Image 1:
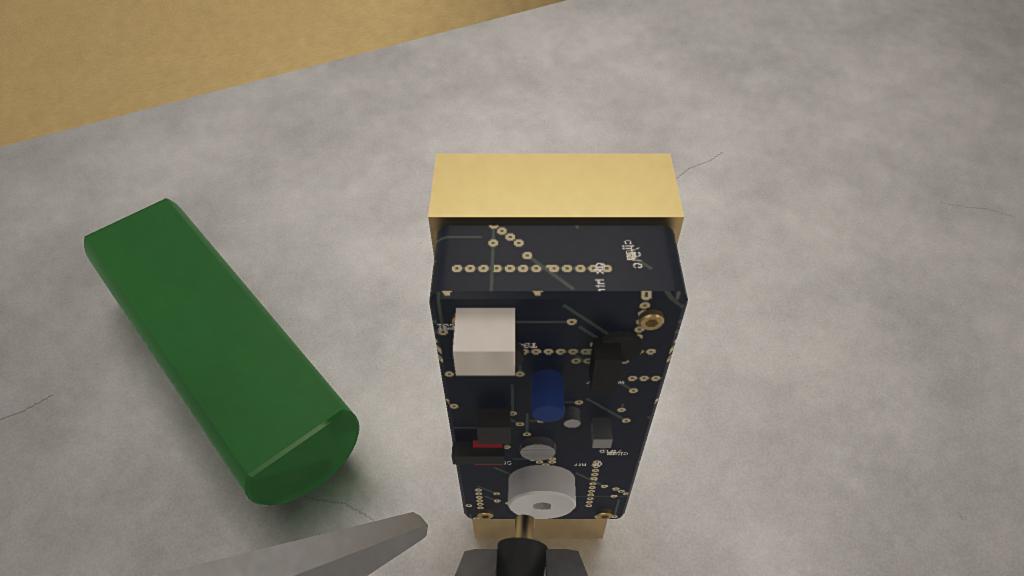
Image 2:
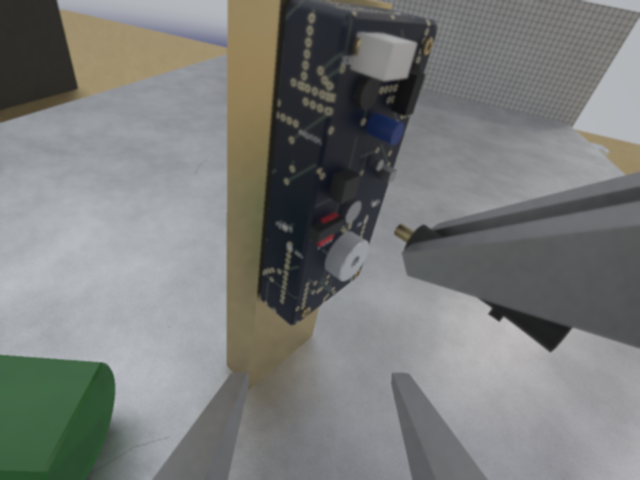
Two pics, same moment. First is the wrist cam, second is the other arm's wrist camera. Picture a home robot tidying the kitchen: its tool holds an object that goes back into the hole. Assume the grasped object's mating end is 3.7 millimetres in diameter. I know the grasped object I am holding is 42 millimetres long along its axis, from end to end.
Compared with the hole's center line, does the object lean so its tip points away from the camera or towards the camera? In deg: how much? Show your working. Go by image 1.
If it were straight, the object would be seen about 69° from end-on
It's seen about 68° from end-on
Its rear end leans 69 - 68 = 1° towards the camera, so its tip points away from the camera
=> 1° away
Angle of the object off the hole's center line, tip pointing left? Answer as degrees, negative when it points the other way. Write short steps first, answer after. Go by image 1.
Tip at [525, 518]
10 mm back along its center line: [520, 573]
If it were straight, that would be at [525, 573]
The difference has a component of 5.0 px left
At about 5.64 px/mm, that's 5.0 / 5.64 = 0.9 mm
Its rear end leans asin(0.9 / 10) = 5° that way, so its tip points right
=> -5
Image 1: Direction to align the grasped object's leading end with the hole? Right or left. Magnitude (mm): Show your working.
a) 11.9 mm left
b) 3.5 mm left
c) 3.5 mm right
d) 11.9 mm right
Tip at [525, 518], hole at [542, 506]
Gap along the axis ≈ 11.0 mm
Pushed straight in, it lands at [525, 463]
Its miss has a component of 16.6 px left
Scale that way ≈ 4.78 px/mm
Offset = 16.6 / 4.78 = 3.5 mm
=> c
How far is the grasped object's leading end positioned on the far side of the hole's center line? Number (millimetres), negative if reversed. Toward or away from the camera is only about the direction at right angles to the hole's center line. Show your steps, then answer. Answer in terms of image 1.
Image 1: tip at [525, 518], hole at [542, 506]
Image 2: tip at [398, 229], hole at [355, 261]
Let g be the gap along the axis, d the offset away from image 1's camera, and s the offset to the right in image 1
s ≈ -3.5 mm
In image 1 it looks 2.0 mm out along the axis: 0.93 g + 0.38 d = 2.0
In image 2 it looks -13.2 mm across the axis (down is positive): 0.73 d - 0.68 s = -13.2
Solving: g = 10.9 mm, d = -21.3 mm
=> -21.3
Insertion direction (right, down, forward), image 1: [0.00, -0.77, 0.64]
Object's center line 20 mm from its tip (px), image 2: [467, 272]
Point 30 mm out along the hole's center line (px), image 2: [439, 317]
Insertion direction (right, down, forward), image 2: [-0.75, -0.50, 0.44]
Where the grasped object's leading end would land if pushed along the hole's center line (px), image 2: [364, 210]
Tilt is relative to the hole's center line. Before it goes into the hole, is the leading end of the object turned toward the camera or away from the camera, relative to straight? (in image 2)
away
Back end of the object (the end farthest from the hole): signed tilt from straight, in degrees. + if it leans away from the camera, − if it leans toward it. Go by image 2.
-4°
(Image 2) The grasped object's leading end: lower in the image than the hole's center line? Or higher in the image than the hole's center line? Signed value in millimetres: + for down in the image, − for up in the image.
-14.4
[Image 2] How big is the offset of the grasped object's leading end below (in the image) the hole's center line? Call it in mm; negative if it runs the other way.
-14.4
